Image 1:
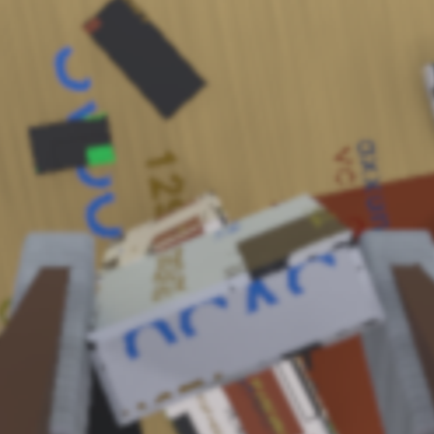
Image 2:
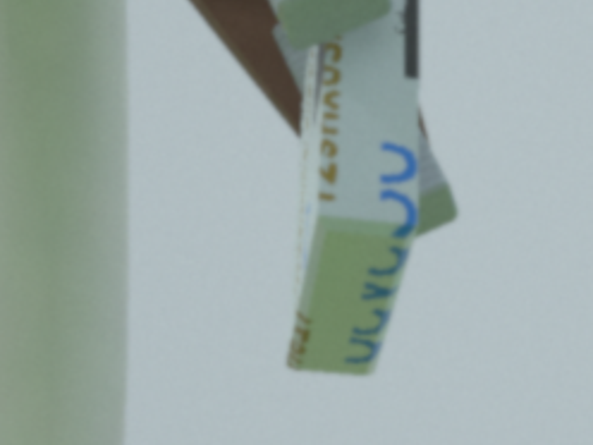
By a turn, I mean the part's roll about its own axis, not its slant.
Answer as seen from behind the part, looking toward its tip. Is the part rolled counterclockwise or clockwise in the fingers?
counterclockwise
